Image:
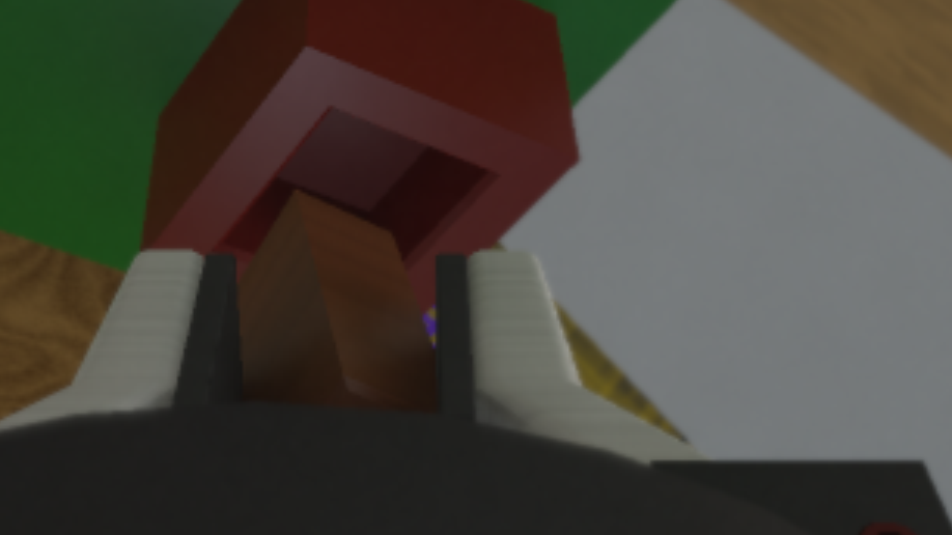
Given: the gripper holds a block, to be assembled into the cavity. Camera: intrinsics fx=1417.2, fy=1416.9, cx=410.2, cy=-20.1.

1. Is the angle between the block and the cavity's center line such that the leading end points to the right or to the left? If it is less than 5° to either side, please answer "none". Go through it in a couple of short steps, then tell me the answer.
Leading end at x=301, y=275
20 mm back along its center line: x=331, y=401
If it were straight, that would be at x=295, y=466
The difference has a component of 35.4 px to the right
At about 12.03 px/mm, that's 35.4 / 12.03 = 2.9 mm
Its rear end leans asin(2.9 / 20) = 8° that way, so its leading end points to the left
=> left

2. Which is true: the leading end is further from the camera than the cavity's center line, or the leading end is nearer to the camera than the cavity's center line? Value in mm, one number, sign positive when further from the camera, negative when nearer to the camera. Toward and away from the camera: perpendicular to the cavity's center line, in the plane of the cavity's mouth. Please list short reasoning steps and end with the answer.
Leading end at x=301, y=275, cavity at x=352, y=213
Gap along the axis ≈ 10.7 mm
Pushed straight in, it lands at x=303, y=189
Its miss has a component of 23.9 px nearer to the camera
Scale that way ≈ 6.47 px/mm
Offset = 23.9 / 6.47 = 3.7 mm
=> -3.7

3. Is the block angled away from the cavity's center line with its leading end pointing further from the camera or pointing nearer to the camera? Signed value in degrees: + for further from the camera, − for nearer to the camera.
+21

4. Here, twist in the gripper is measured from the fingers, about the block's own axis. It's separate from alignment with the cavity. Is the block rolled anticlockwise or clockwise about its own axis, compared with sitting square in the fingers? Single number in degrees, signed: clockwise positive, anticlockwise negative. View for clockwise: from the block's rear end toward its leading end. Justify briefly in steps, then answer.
Across its leading end, its midline runs from x=258, y=256 to x=342, y=292
Square in the fingers, that would run from x=252, y=280 to x=349, y=270
So it's rolled about 32° clockwise
=> +32

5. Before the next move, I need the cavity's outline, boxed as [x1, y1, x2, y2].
[221, 113, 490, 301]

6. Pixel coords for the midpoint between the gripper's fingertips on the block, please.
x=338, y=366

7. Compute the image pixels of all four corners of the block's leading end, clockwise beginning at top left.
x=297, y=194, x=381, y=232, x=304, y=352, x=220, y=317

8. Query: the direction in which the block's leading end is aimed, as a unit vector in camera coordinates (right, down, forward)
[-0.20, -0.33, 0.92]

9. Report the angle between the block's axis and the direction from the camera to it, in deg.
32°

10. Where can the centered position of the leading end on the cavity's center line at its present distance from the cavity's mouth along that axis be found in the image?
x=353, y=298
